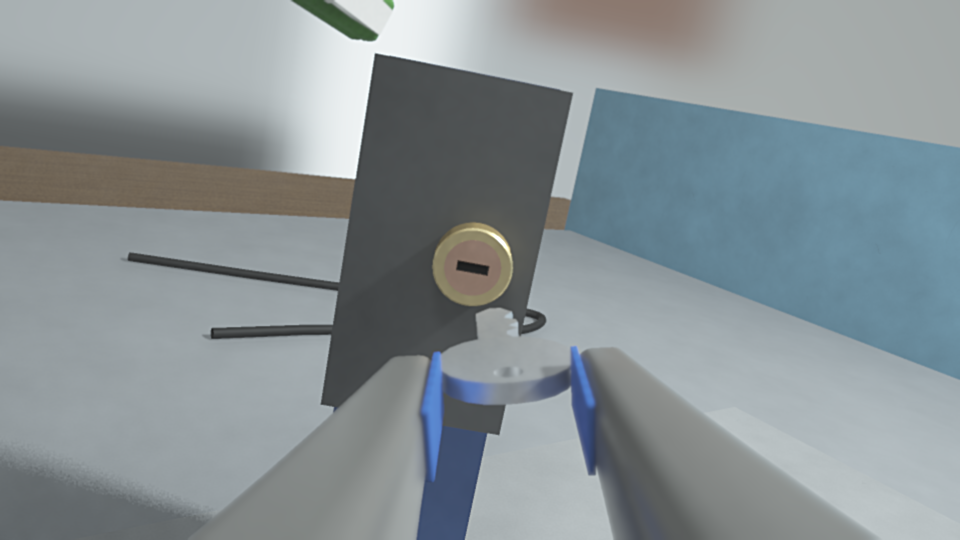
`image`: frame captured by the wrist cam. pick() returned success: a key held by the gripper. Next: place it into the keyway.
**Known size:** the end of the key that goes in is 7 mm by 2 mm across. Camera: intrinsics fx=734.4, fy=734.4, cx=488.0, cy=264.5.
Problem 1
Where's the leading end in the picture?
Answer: [494, 313]

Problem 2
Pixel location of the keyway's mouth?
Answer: [472, 268]

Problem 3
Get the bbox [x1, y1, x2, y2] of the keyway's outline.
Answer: [455, 259, 489, 276]

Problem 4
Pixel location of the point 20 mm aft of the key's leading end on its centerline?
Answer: [502, 349]

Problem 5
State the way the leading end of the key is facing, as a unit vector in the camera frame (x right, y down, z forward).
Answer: [-0.05, -0.21, 0.98]

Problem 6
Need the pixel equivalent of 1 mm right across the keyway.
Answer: 4.4

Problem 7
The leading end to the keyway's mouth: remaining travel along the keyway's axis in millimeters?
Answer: Unclear when looking along the axis: probably 32 to 50 mm. A look from the side would help.

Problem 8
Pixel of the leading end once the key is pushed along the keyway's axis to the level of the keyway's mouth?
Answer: [491, 268]

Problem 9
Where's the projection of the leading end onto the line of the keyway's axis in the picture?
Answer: [472, 313]

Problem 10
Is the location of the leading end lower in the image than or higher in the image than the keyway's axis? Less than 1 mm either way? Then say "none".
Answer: none

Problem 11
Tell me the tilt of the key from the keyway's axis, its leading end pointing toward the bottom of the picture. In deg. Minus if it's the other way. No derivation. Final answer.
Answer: 1.4

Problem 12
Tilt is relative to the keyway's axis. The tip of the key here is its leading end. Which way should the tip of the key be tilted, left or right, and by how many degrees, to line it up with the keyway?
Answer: Right, 1.8 degrees

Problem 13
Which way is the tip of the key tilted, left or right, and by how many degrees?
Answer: Left, 1.8 degrees

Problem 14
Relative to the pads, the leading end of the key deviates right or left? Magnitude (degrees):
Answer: 3.2° left

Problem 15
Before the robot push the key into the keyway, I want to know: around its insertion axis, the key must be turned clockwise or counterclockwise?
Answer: Clockwise

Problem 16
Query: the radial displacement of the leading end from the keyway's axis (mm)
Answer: 4.2
